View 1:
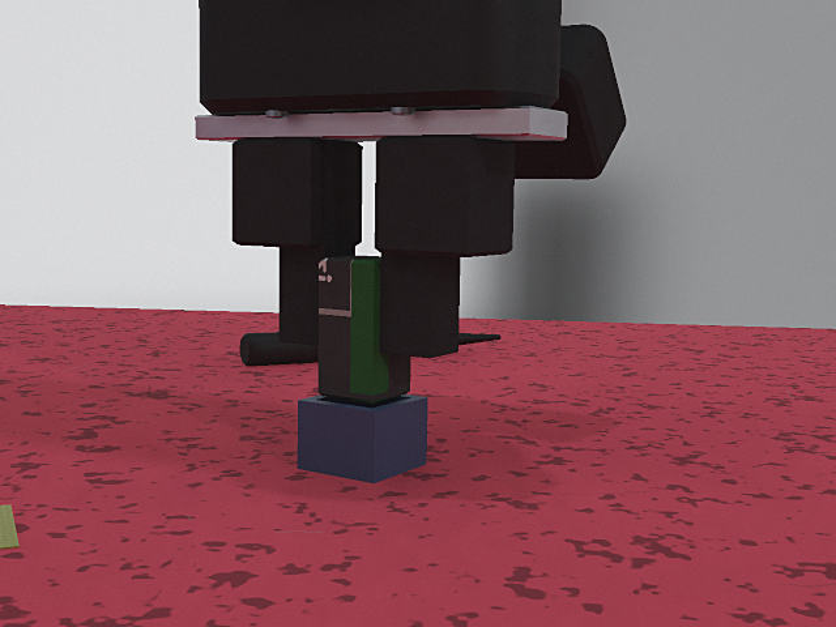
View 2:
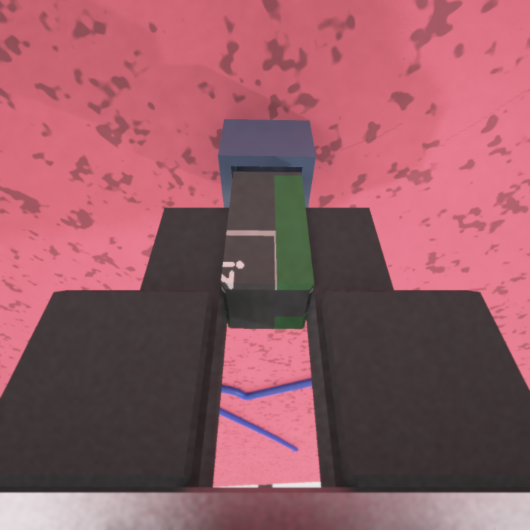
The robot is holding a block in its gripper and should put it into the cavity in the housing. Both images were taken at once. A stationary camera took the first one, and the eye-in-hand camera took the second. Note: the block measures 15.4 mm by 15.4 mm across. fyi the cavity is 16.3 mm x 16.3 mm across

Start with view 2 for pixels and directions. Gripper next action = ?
It's lined up and straight, so guide it straight in.
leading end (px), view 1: (364, 395)
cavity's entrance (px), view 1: (363, 398)
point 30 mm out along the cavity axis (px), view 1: (365, 270)
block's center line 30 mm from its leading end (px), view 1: (366, 267)
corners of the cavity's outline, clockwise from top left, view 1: (314, 399), (356, 389), (411, 397), (372, 408)
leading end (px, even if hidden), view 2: (266, 196)
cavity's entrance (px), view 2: (266, 194)
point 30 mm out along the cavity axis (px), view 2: (266, 297)
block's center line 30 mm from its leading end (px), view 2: (266, 301)
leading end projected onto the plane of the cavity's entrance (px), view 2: (266, 194)
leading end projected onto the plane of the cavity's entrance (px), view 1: (364, 398)
